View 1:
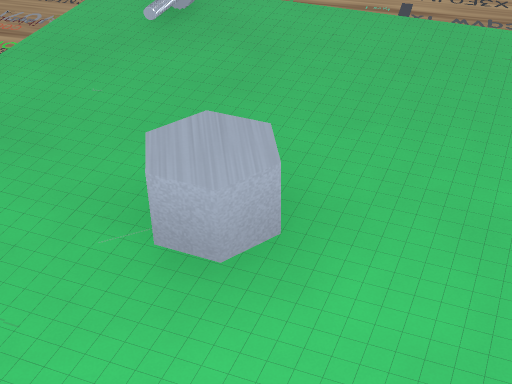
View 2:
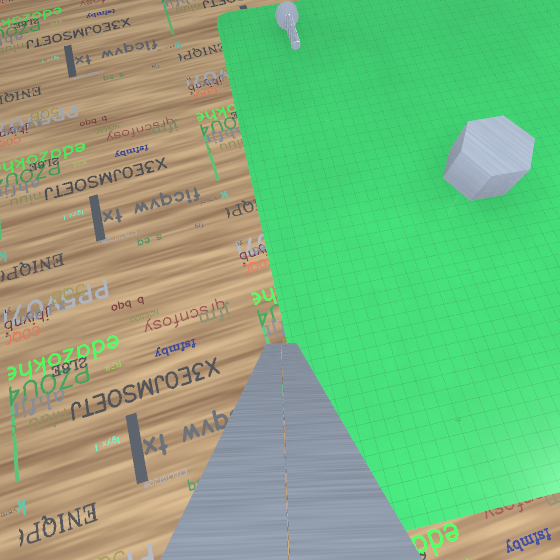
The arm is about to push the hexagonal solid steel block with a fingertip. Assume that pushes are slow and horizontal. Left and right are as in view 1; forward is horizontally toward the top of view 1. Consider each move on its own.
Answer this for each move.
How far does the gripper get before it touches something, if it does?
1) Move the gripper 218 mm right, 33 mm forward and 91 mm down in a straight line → About 203 mm
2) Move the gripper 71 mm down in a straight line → All the way
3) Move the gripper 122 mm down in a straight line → About 106 mm
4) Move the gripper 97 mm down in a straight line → All the way
